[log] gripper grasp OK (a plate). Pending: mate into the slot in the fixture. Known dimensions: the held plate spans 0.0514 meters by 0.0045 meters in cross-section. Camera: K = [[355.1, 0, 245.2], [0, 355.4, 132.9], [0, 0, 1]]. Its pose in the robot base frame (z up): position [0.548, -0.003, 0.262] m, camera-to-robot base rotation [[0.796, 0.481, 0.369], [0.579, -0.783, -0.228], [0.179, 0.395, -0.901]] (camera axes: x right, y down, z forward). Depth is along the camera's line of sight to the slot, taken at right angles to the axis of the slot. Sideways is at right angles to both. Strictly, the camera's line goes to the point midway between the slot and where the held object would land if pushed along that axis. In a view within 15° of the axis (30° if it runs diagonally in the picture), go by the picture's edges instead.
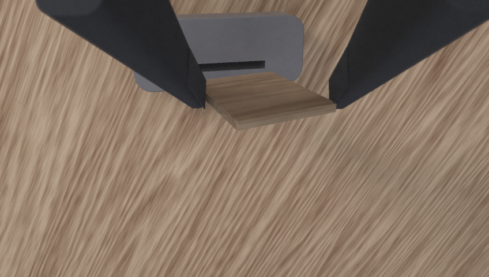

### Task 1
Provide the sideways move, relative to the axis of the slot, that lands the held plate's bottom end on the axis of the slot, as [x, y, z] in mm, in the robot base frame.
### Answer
[-1.8, 1.5, 0.0]

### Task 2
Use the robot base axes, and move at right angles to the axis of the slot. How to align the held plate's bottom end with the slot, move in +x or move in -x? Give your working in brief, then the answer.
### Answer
Move right ≈ 0.6 mm, along [0.43, 0.90, 0.00]
Move away from the camera ≈ -2.3 mm, along [0.90, -0.43, 0.00]
x: 0.6 × 0.43 + -2.3 × 0.9 = -1.8 mm
Final answer: -x

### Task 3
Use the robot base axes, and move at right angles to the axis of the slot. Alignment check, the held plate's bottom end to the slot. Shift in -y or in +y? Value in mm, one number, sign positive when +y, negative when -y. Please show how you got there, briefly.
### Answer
Move right ≈ 0.6 mm, along [0.43, 0.90, 0.00]
Move away from the camera ≈ -2.3 mm, along [0.90, -0.43, 0.00]
y: 0.6 × 0.9 + -2.3 × -0.43 = 1.5 mm
Final answer: 1.5

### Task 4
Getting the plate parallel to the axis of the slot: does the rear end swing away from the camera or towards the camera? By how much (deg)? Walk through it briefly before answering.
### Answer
Leading end at (233, 79)
50 mm back along its center line: (272, 104)
If it were straight, that would be at (248, 106)
The difference has a component of 11.6 px away from the camera
At about 1.9 px/mm, that's 11.6 / 1.9 = 6.1 mm
Its rear end leans asin(6.1 / 50) = 7° that way, so its leading end points towards the camera
Final answer: 7° towards

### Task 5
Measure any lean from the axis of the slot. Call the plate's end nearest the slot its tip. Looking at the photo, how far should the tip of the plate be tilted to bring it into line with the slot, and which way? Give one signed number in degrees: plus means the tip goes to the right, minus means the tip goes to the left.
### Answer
12°

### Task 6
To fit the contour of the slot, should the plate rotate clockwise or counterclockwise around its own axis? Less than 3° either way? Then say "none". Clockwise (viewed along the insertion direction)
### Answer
none

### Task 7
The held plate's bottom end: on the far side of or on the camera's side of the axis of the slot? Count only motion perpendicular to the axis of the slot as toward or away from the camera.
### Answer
Far side

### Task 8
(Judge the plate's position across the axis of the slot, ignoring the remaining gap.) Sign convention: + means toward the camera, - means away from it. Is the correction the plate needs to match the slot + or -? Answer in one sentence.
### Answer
The correction is +.

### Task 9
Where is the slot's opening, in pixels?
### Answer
(227, 66)

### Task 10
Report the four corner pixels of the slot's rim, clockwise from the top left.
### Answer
(187, 64), (265, 60), (265, 68), (187, 72)

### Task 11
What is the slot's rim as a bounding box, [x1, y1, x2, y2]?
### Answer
[187, 60, 265, 72]

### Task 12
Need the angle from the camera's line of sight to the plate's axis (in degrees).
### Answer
27

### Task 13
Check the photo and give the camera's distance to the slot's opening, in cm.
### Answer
24.2 cm

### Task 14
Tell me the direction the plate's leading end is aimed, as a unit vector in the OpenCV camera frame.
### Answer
[-0.41, -0.37, 0.83]

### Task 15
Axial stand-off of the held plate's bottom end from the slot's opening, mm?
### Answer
Hard to tell when looking along the axis: roughly 9 to 34 mm. A side view would settle it.

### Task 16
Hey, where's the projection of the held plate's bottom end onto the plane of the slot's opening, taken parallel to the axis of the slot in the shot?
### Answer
(227, 69)
